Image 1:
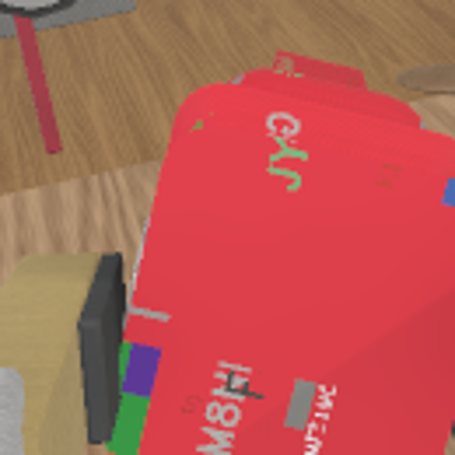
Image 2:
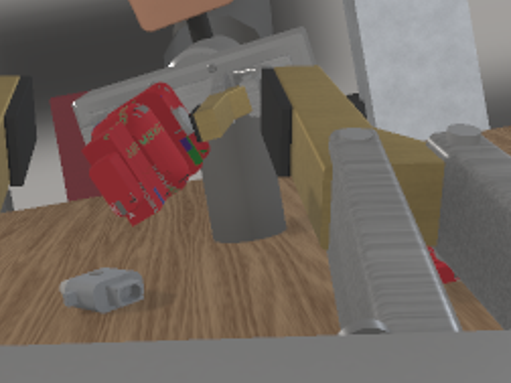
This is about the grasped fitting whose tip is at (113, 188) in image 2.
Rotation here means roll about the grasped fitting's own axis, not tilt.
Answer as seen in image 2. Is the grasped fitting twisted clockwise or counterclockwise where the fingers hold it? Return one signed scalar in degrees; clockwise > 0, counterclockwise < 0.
-16

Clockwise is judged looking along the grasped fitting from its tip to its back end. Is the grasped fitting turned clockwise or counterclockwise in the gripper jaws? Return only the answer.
Counterclockwise

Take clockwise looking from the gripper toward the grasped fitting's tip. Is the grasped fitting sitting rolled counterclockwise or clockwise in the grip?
Clockwise

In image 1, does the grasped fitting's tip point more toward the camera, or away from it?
Away

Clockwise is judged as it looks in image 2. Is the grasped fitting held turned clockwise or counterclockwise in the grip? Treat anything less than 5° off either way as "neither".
Counterclockwise
